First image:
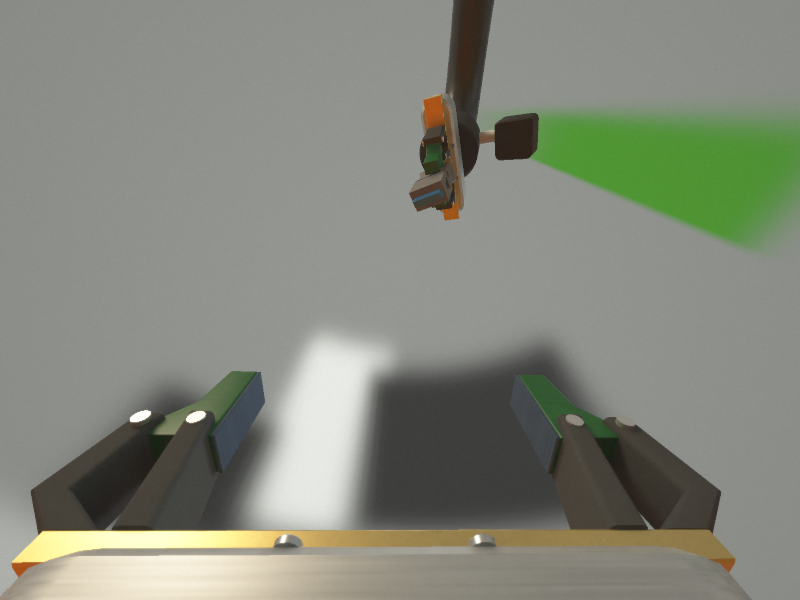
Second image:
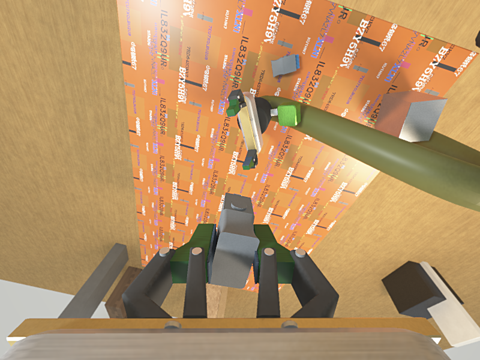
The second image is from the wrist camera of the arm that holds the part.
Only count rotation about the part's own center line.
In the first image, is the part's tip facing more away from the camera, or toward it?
Toward
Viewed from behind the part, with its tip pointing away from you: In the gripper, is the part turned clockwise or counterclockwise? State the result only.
Clockwise
